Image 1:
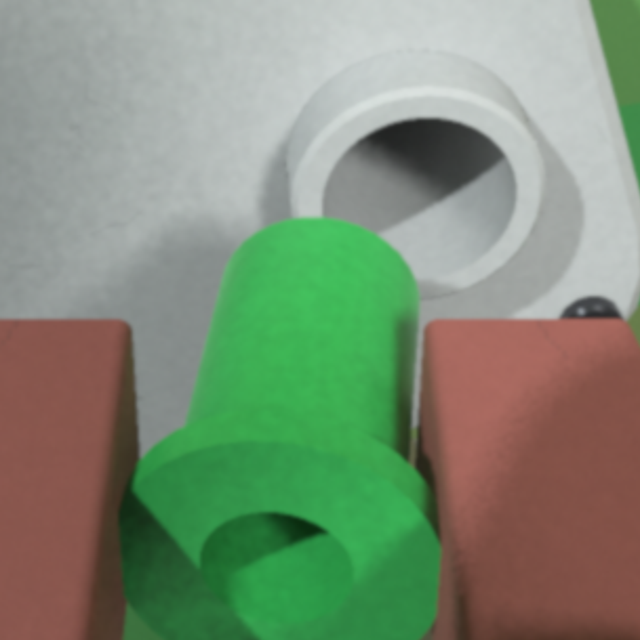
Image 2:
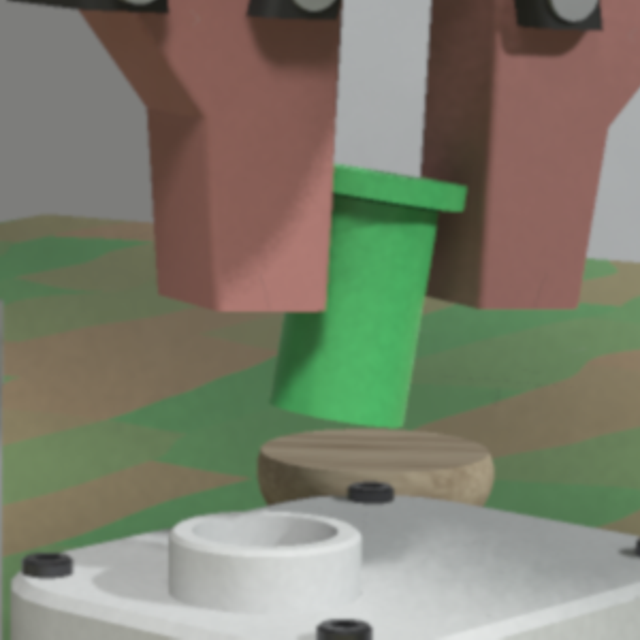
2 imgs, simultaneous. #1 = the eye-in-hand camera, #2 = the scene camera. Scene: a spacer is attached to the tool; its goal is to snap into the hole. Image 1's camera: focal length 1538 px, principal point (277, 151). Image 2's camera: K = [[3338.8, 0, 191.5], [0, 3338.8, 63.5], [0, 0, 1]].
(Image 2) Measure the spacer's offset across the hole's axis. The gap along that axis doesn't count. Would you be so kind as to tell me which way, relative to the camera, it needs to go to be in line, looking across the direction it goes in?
Toward the camera
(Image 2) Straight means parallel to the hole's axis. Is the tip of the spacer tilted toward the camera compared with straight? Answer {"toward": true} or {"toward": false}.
{"toward": true}
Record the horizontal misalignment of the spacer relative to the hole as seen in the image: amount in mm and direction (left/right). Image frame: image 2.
6 mm right
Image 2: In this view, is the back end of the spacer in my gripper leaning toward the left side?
No
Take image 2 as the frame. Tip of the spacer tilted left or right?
Left
